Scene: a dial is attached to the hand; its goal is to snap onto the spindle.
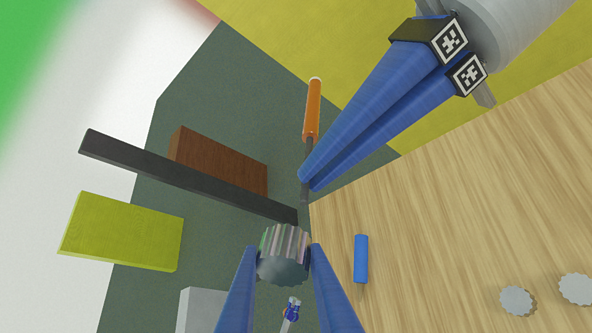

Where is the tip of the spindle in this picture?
[303, 203]
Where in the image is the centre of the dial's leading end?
[287, 240]
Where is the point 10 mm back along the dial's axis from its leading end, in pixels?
[283, 257]
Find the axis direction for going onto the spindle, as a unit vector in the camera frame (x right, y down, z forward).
[0.09, -0.63, 0.77]
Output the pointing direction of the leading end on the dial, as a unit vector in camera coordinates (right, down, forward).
[0.15, -0.62, 0.77]
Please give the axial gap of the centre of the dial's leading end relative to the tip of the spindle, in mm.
30.6
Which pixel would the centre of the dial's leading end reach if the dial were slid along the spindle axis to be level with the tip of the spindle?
[293, 195]
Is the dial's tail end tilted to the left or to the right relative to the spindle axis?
left
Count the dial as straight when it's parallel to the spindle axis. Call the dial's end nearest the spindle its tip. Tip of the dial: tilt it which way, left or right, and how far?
4° to the left
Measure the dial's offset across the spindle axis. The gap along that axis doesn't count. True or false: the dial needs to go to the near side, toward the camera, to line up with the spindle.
False
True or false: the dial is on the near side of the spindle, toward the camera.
True
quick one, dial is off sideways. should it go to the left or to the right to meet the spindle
to the right
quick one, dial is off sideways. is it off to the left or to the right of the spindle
to the left
